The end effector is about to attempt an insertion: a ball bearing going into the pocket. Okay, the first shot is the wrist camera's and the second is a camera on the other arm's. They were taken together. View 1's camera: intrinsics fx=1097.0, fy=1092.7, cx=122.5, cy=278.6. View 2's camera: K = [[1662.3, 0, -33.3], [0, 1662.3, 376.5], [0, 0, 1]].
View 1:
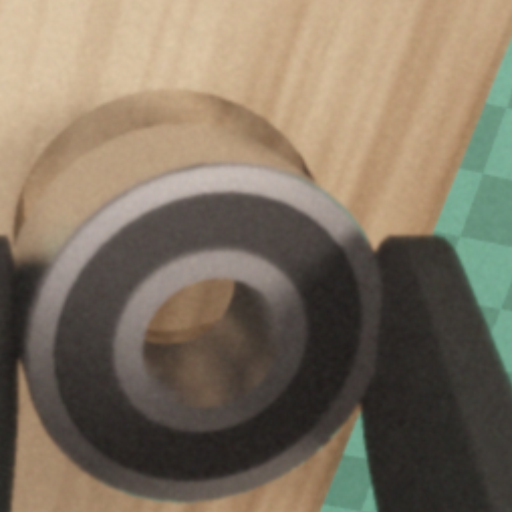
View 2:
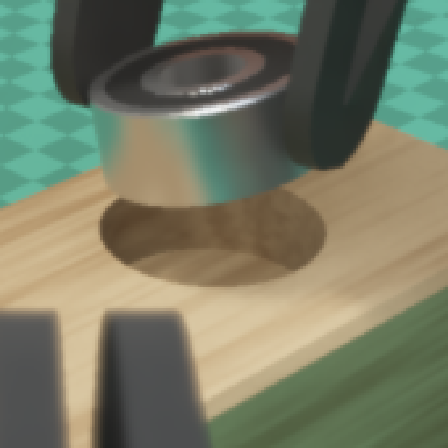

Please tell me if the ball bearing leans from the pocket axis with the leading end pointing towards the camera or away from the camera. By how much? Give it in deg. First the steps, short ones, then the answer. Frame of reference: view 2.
Leading end at (215, 158)
10 mm back along its center line: (204, 84)
If it were straight, that would be at (219, 86)
The difference has a component of 3.0 px away from the camera
At about 3.44 px/mm, that's 3.0 / 3.44 = 0.9 mm
Its tail end leans asin(0.9 / 10) = 5° that way, so its leading end points towards the camera
Answer: towards, 5°
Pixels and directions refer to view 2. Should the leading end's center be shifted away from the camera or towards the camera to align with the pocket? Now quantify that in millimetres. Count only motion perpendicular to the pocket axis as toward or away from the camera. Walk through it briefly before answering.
View 2: leading end at (215, 158), pocket at (211, 228)
View 1: leading end at (173, 286), pocket at (168, 242)
Let g be the gap along the axis, d the offset away from view 2's camera, and s the offset to the right in view 2
s ≈ 0.1 mm
In view 2 it looks 8.9 mm out along the axis: 0.87 g + 0.5 d = 8.9
In view 1 it looks 3.8 mm out along the axis: 0.36 g + 0.87 d + 0.34 s = 3.8
Solving: g = 10.2 mm, d = 0.1 mm
Answer: towards, 0.1 mm
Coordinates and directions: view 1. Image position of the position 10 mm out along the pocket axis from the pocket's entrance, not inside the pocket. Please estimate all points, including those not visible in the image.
(173, 283)
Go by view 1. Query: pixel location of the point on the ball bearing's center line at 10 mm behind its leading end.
(205, 334)
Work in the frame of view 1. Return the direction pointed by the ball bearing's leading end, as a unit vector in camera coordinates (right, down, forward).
[-0.21, -0.37, 0.91]
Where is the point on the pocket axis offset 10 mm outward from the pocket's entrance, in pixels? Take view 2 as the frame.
(214, 159)
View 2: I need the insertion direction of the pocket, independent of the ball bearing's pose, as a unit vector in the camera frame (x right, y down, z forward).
[0.04, 0.82, 0.57]
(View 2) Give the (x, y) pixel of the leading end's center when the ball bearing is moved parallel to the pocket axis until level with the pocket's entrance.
(212, 227)
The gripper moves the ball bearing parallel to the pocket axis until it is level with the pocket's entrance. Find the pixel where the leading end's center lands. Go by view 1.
(169, 245)
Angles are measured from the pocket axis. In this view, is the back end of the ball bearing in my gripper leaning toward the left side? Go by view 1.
No
